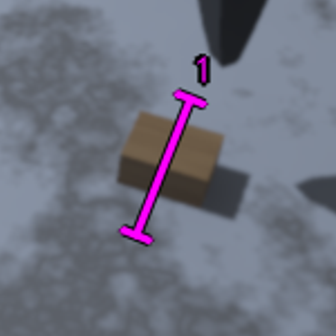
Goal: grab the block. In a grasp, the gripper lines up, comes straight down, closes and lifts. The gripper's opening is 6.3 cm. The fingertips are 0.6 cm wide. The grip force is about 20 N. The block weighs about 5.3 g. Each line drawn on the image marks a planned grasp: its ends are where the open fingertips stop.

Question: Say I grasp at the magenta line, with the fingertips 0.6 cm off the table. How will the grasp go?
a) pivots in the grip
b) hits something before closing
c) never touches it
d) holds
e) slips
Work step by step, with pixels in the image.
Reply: Open fingertips: (136, 235) and (190, 98)
Way in: clear.
The fingers overlap it by 0.8 cm from their tips.
Width at the pads: 2.0 cm
Once gripped, the pads press on it head-on.
Weight: about 5.3 g
Center of mass: (170, 159), 0.1 cm horizontally from the middle of where it's gripped
The pads can hold that.
Answer: d
